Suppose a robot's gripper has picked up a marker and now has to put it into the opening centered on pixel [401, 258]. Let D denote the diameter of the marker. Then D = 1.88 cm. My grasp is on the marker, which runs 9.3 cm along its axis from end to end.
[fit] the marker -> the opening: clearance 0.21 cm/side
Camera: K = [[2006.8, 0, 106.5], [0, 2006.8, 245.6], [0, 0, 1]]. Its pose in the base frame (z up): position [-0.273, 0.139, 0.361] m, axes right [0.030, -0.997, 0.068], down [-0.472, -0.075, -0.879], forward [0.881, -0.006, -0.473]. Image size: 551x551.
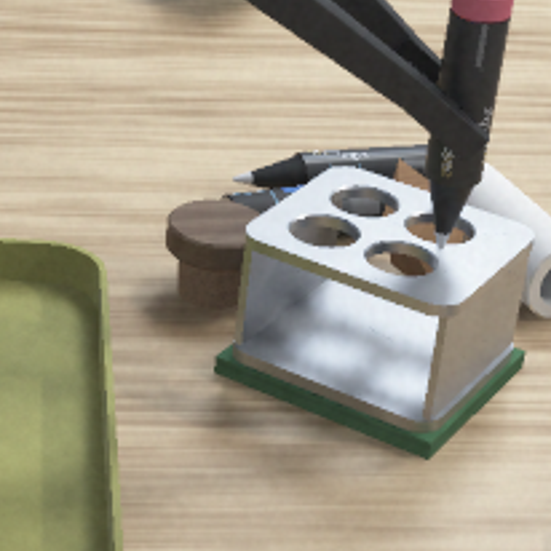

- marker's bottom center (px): (440, 248)
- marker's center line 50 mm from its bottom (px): (463, 111)
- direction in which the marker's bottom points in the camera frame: [-0.07, 0.87, 0.49]
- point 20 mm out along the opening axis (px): (409, 203)
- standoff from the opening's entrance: 1.3 mm
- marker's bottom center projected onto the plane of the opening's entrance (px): (439, 252)
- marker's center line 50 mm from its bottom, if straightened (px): (463, 110)
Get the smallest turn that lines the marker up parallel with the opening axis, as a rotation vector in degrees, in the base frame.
[0, 1, 0]
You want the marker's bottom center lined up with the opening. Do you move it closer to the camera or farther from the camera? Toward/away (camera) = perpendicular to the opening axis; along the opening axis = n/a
closer
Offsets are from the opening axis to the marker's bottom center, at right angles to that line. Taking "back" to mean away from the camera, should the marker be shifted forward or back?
forward
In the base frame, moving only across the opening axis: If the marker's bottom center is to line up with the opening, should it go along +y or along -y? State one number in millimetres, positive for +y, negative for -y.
13.3
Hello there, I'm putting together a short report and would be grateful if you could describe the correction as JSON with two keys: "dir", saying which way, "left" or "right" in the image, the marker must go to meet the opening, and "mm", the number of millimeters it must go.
{"dir": "left", "mm": 12.0}
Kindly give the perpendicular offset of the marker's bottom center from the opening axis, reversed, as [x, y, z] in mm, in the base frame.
[-6.1, 13.3, 0.0]
